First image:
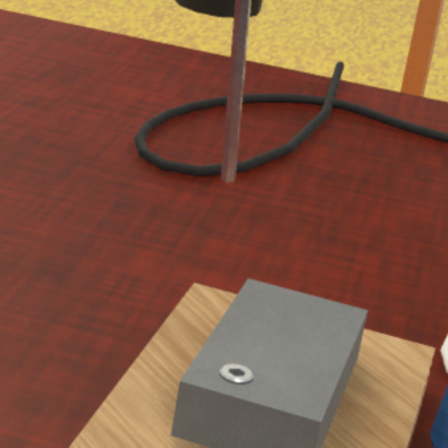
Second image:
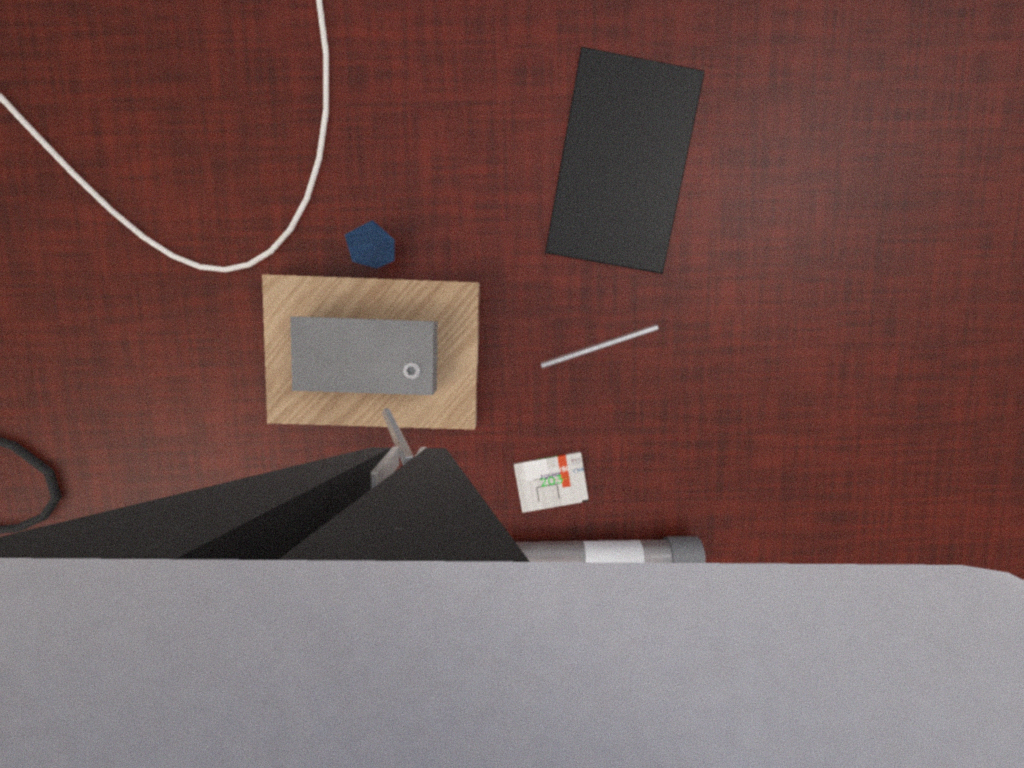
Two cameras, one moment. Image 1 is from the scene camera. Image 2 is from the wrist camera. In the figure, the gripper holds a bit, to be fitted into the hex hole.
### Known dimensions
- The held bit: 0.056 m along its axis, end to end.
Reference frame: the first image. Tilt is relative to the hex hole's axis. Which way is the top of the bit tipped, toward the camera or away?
toward
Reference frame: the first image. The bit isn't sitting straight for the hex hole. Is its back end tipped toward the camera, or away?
Toward
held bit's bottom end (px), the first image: (228, 178)
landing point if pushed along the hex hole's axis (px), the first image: (197, 360)
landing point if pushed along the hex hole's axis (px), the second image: (411, 392)
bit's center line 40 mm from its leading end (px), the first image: (242, 9)
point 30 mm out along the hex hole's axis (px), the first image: (260, 242)
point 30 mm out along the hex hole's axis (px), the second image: (394, 380)
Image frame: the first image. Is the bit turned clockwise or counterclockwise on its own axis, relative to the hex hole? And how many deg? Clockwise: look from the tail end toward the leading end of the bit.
Unclear from this view: somewhere between 10.0° clockwise and 21.0° counterclockwise. A closer look or another angle would help.
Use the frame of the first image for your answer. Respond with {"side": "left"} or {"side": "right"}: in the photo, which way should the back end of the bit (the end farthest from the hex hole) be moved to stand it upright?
{"side": "right"}
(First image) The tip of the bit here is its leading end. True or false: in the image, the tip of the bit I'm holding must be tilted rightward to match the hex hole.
False
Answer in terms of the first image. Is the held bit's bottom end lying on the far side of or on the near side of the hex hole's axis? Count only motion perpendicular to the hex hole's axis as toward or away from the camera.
far side
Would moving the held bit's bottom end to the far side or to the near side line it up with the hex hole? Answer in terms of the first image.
near side
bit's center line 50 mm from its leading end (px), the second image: (406, 455)
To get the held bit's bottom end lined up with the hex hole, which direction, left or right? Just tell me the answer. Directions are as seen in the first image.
right
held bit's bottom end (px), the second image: (386, 412)
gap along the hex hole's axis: 42 mm
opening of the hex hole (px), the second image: (411, 370)
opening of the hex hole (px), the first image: (236, 371)
